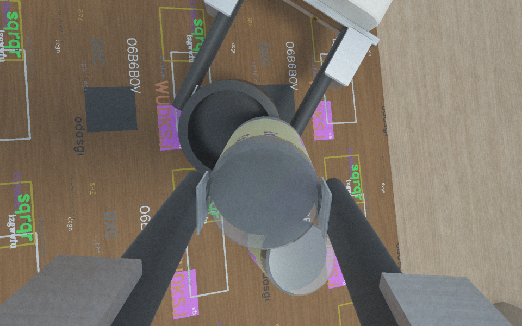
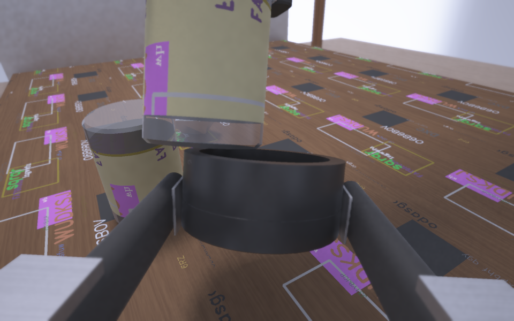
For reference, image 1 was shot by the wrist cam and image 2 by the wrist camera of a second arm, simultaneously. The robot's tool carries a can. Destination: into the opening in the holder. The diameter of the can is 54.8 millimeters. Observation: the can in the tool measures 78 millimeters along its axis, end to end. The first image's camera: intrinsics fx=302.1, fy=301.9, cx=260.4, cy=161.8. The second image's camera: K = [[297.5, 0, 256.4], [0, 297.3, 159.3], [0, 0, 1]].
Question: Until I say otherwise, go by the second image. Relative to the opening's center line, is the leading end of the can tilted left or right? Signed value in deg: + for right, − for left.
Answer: 0.2
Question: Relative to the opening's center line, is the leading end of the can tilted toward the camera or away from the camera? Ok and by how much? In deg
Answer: toward, 0.9 degrees
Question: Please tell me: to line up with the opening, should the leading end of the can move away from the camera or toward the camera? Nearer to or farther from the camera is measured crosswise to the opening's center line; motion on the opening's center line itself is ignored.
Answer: toward
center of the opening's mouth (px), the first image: (230, 134)
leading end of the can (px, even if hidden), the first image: (265, 154)
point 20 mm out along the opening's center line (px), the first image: (226, 140)
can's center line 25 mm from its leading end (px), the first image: (265, 165)
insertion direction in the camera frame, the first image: [0.03, -0.29, 0.96]
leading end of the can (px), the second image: (204, 144)
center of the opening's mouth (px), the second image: (264, 154)
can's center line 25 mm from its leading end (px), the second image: (206, 91)
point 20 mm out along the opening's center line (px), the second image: (267, 111)
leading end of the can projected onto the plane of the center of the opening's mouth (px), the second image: (203, 149)
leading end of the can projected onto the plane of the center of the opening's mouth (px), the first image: (265, 153)
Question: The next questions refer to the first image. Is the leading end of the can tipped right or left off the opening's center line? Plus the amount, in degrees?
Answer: right, 0.2 degrees
